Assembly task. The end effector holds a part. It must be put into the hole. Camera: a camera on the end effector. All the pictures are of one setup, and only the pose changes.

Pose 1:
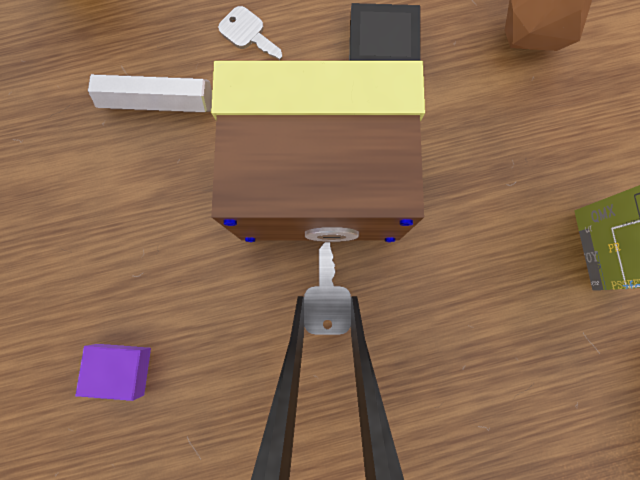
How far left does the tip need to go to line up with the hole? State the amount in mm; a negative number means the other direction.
-1.8

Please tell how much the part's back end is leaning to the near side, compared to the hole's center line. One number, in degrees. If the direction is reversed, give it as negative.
0.0
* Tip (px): [327, 242]
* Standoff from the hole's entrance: 2.3 mm

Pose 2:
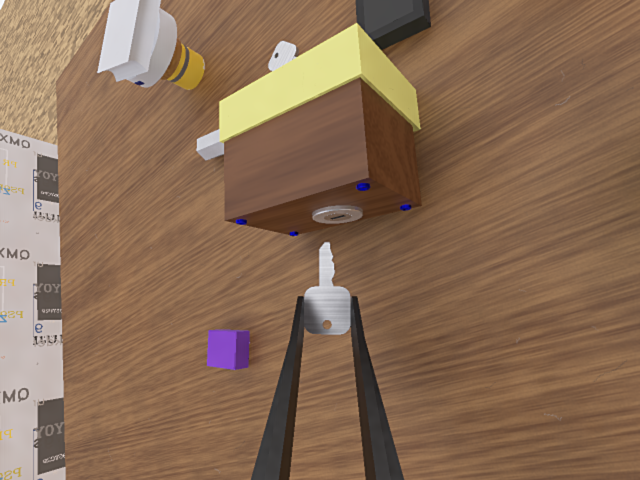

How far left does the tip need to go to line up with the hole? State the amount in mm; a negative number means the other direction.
-5.4

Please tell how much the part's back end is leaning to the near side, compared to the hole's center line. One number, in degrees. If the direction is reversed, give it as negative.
-2.2
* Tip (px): [327, 242]
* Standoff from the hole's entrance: 13.1 mm

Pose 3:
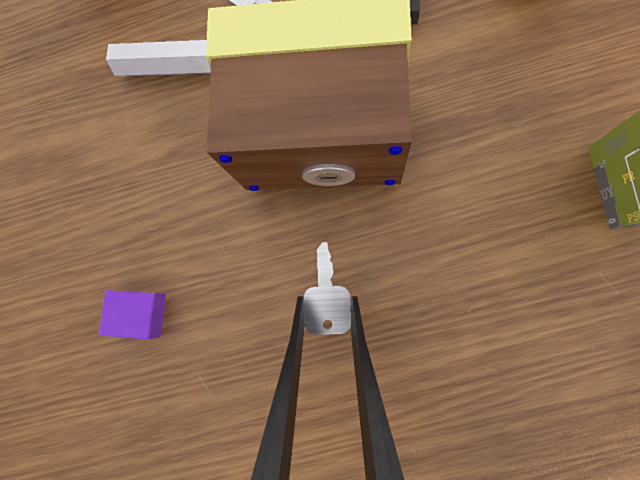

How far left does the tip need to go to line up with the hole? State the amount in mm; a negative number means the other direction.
-1.9

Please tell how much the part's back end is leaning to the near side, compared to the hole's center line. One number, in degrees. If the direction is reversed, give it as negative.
0.4
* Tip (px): [324, 242]
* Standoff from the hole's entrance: 29.0 mm
